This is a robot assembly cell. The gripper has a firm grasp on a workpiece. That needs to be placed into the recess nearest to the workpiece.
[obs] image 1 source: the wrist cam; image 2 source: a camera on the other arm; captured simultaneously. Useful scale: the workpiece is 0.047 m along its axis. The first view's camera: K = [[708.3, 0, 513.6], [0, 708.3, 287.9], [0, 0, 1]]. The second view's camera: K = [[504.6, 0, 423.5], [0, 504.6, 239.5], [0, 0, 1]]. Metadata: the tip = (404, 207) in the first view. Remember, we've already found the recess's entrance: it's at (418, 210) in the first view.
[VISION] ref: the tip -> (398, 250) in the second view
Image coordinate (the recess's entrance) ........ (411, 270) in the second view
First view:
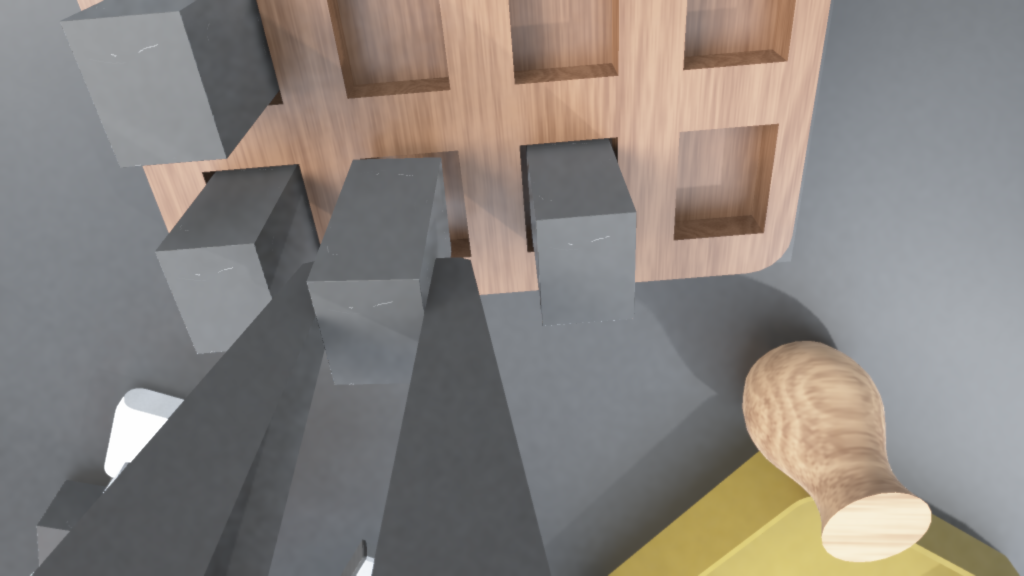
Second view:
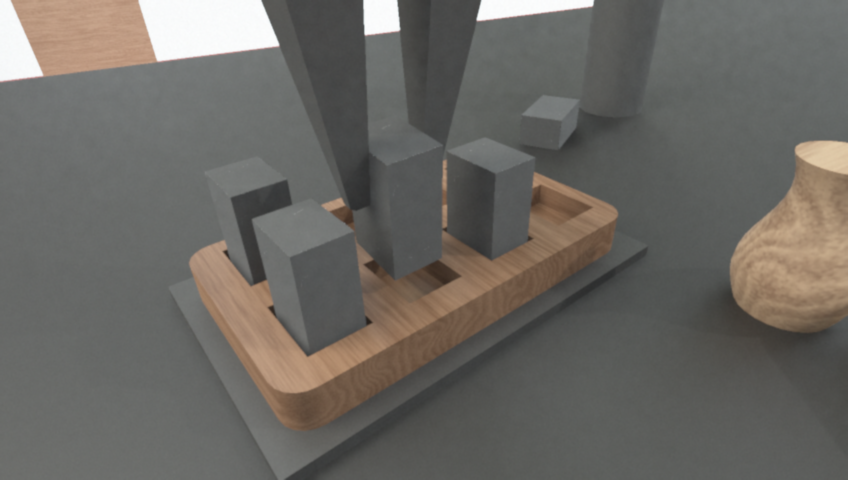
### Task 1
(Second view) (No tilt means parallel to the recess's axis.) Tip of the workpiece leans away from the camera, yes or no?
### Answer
Yes

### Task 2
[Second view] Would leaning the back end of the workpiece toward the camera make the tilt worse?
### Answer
Yes

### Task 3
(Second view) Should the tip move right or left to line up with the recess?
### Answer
right

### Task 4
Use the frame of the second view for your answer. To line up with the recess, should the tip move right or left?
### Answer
right

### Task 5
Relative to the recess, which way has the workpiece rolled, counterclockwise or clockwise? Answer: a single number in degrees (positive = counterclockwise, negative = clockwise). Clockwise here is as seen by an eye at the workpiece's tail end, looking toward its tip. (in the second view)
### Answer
-2

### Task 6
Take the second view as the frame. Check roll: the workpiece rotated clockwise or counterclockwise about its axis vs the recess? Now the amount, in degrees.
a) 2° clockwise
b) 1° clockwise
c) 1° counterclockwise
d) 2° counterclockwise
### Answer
a

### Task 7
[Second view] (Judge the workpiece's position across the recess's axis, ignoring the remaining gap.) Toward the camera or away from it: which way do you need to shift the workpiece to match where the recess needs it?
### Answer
Toward

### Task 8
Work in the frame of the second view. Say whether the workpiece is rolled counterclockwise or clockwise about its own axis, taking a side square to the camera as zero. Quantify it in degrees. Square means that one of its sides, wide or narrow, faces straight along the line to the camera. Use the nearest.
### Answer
31° counterclockwise
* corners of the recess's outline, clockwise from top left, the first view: (359, 158), (458, 150), (471, 257), (382, 264)
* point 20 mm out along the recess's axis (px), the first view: (411, 249)
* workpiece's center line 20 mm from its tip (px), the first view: (393, 255)
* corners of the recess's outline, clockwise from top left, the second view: (362, 264), (412, 241), (462, 276), (409, 303)
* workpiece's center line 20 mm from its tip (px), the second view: (395, 206)
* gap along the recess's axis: 0.008 m
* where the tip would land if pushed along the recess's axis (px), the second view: (399, 266)
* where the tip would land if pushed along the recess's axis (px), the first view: (407, 193)

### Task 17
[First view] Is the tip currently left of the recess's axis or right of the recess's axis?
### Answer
left

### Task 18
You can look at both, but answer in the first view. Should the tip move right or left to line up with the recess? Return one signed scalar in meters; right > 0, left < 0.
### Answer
0.004

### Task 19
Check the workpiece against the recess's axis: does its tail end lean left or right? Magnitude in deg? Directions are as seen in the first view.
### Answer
1° left
